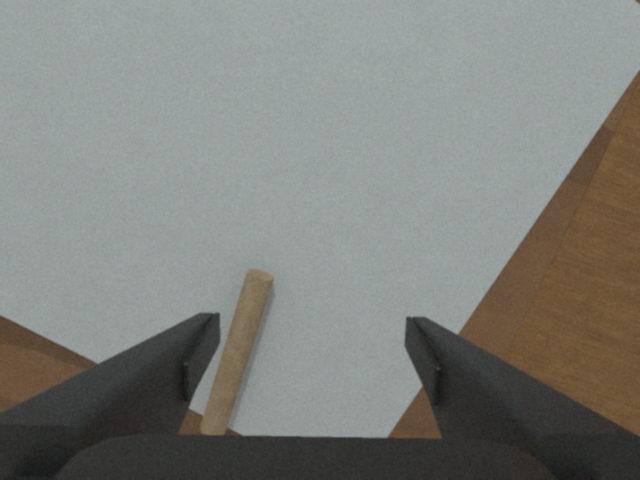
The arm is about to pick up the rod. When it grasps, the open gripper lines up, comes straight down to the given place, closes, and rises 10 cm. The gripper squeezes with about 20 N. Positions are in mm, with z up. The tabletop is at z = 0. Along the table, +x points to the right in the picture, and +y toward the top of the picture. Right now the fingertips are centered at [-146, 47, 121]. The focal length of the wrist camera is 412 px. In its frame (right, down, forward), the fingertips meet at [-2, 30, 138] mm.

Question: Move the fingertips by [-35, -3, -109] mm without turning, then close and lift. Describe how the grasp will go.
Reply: The fingers miss it, and close on air.

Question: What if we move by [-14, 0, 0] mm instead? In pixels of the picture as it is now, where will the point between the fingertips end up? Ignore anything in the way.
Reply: [270, 329]

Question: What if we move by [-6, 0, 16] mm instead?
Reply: [292, 350]

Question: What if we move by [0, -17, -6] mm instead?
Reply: [313, 367]

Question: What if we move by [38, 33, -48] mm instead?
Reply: [401, 212]
